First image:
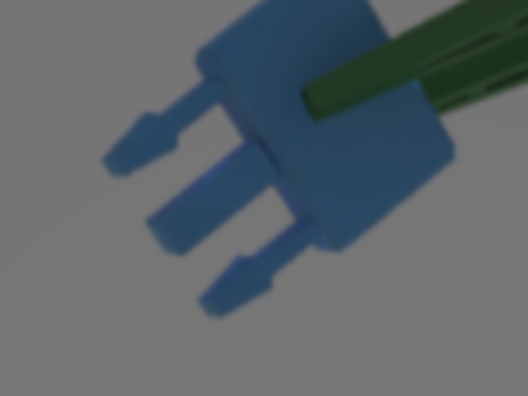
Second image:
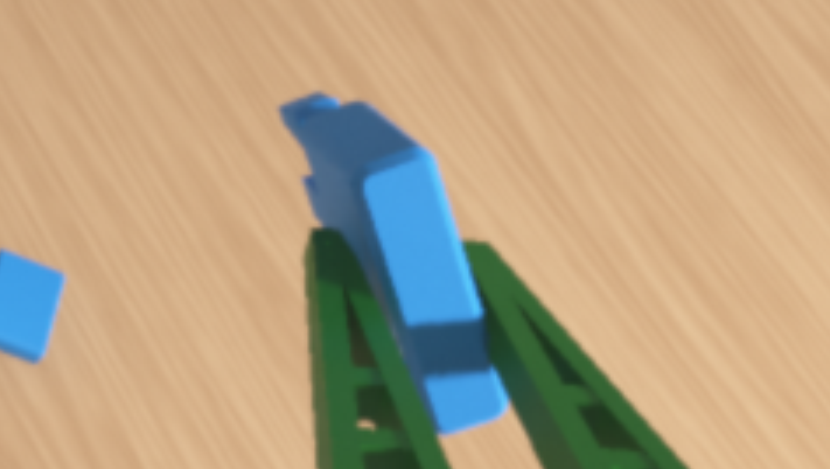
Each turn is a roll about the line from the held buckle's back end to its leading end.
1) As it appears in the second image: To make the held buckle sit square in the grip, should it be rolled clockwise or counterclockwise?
clockwise
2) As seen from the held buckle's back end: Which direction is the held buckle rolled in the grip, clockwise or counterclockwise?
counterclockwise
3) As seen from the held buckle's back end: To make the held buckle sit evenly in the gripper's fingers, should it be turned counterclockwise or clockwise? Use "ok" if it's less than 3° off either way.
clockwise
